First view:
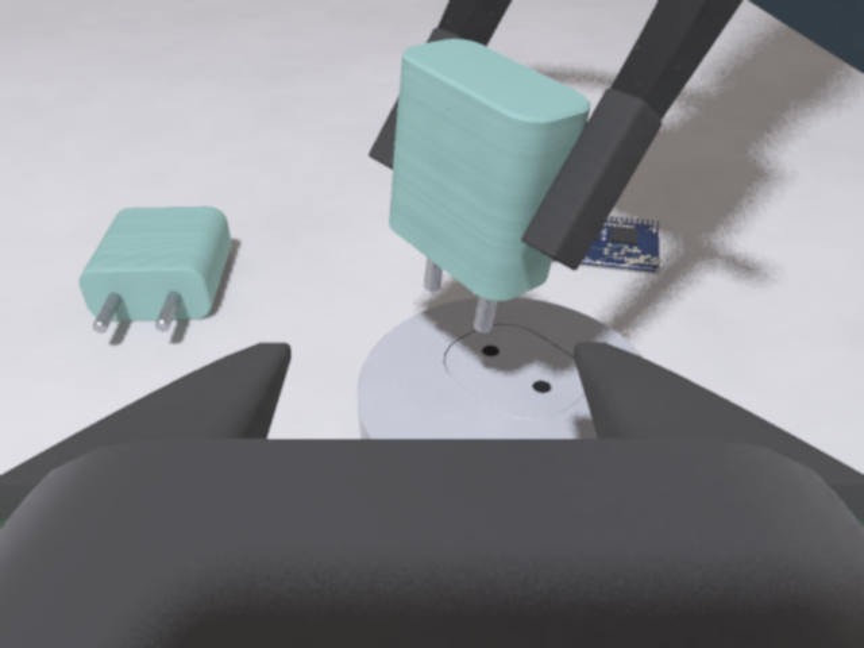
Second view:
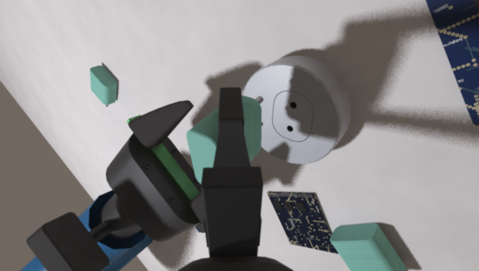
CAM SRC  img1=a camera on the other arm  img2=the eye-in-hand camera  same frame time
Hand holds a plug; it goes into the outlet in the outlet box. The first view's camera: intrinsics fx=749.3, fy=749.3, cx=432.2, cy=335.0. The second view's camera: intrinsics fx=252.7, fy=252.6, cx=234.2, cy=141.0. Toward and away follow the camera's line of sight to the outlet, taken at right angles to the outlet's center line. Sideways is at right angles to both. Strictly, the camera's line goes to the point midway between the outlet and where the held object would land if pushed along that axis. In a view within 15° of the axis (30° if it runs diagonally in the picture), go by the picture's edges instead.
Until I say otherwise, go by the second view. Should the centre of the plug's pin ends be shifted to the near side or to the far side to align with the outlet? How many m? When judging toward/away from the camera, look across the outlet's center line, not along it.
near side, 0.0011 m
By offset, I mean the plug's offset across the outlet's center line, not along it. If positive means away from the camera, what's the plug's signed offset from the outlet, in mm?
+1.1 mm
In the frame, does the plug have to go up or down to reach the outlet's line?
It has to go down in the frame.
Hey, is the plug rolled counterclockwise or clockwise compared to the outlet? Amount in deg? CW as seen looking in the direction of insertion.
0°
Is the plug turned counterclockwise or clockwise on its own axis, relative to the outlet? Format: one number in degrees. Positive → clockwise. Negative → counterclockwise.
0
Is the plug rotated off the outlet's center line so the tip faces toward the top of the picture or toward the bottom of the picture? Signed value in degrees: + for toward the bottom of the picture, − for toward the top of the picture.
-6
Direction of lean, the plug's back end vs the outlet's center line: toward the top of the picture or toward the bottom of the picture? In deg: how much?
down, 6°
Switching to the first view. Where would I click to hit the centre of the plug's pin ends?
[456, 307]
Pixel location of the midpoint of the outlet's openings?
[515, 368]
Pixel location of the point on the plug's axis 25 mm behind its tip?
[470, 219]
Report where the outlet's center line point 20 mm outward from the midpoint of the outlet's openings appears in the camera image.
[520, 307]
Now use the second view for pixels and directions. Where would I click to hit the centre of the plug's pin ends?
[260, 111]
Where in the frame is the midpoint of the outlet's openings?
[291, 117]
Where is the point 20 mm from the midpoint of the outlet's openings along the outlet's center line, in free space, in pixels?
[277, 129]
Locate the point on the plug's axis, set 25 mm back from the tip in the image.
[240, 131]
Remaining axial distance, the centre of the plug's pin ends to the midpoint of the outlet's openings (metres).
0.0207 m
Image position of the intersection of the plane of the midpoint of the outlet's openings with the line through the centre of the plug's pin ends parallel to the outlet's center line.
[276, 100]
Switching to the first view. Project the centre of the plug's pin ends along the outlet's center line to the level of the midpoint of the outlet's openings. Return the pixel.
[455, 371]
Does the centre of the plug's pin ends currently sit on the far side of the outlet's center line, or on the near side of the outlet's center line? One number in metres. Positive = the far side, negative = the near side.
-0.0026
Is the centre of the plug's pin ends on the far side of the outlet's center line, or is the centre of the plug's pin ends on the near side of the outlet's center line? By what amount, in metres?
near side, 0.0026 m
